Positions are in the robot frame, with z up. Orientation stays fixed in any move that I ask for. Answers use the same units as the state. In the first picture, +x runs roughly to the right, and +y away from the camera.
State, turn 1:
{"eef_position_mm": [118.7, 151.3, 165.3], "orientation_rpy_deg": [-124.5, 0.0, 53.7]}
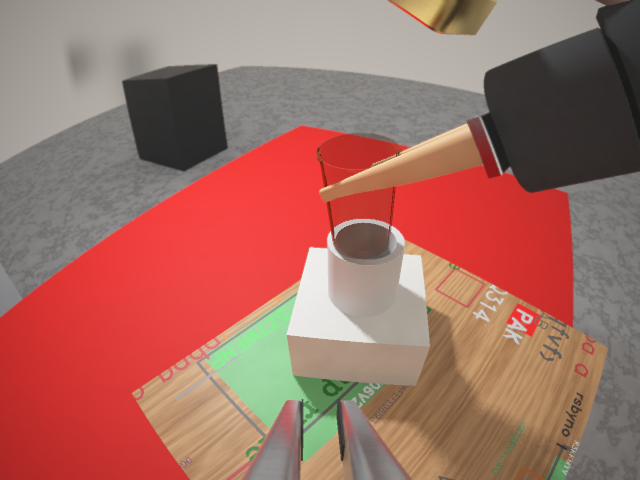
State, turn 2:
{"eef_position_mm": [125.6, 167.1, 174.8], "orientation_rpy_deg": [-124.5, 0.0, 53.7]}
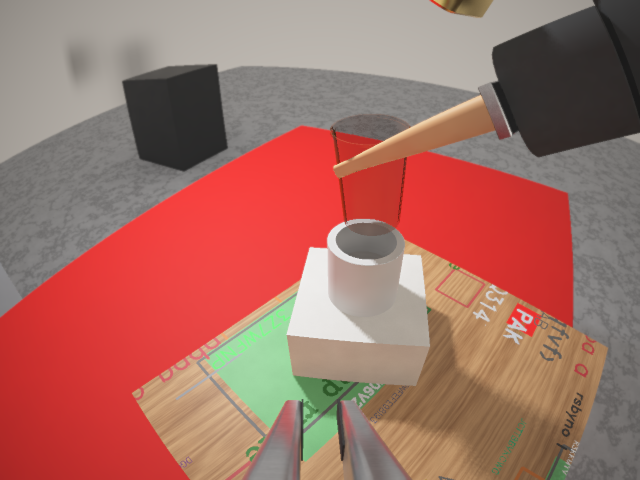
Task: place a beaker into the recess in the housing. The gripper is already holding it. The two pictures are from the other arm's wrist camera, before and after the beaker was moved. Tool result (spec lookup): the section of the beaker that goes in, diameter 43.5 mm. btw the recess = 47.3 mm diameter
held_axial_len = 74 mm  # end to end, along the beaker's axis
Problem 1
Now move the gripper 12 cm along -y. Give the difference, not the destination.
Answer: [0.0, -120.0, 0.0]

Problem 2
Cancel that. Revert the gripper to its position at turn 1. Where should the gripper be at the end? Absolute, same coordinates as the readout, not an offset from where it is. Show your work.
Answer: Now at [125.6, 167.1, 174.8]
Move by [-6.9, -15.8, -9.5]
x: 125.6 - 6.9 = 118.7
y: 167.1 - 15.8 = 151.3
z: 174.8 - 9.5 = 165.3
Final answer: [118.7, 151.3, 165.3]
